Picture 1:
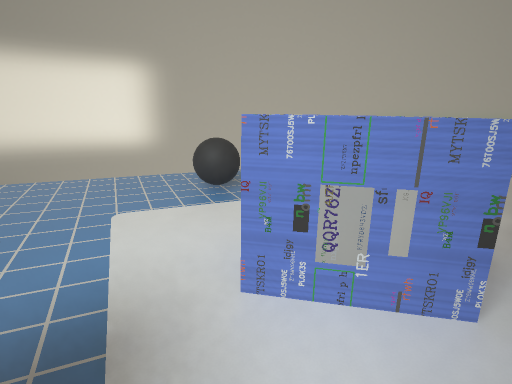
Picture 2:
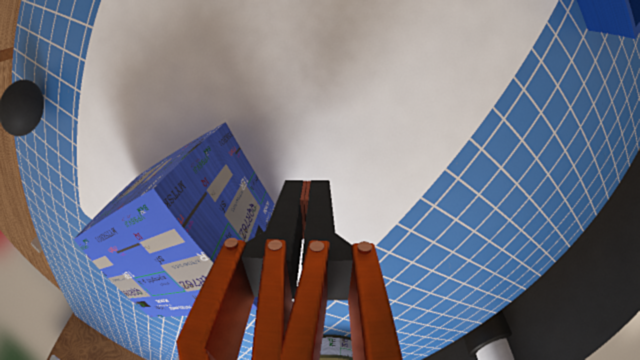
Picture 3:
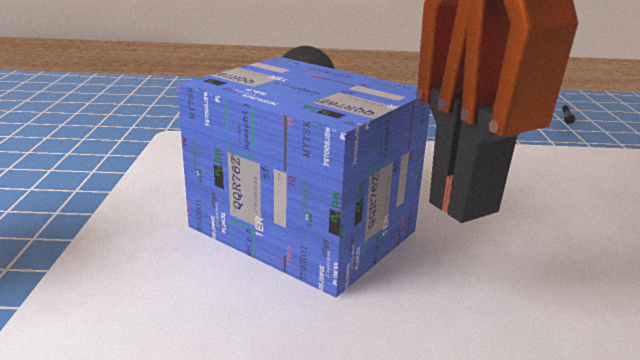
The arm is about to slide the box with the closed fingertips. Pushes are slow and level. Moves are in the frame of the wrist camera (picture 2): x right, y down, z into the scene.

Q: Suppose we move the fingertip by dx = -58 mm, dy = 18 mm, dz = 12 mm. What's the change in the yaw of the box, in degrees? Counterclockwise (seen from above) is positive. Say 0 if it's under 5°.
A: 0

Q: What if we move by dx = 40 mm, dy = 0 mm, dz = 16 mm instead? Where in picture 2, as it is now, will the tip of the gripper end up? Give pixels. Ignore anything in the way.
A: [379, 197]

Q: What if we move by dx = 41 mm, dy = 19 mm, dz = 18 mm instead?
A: [379, 229]
